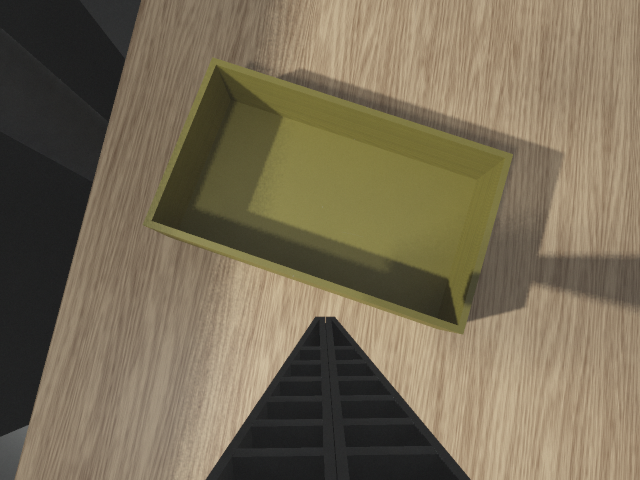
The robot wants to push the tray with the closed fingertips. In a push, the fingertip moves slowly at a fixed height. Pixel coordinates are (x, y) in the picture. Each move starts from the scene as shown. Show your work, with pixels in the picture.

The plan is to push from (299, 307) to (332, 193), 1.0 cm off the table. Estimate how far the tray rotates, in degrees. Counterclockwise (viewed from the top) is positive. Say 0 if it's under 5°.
Center of mass: (329, 201)
The line of the push goes through the center of mass.
That leaves almost no lever to turn it.
Answer: 0

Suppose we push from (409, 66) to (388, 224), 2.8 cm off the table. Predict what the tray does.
Center of mass: (329, 201)
Looking along the push, its line passes 4.0 cm left of the center of mass.
Pushing on the left turns it clockwise.
Answer: It slides, and turns clockwise by about 35° (seen from above).

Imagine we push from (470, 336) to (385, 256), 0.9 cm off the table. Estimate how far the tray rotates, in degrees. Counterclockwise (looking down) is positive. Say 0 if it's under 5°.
Center of mass: (329, 201)
The line of the push goes through the center of mass.
That leaves almost no lever to turn it.
Answer: 0
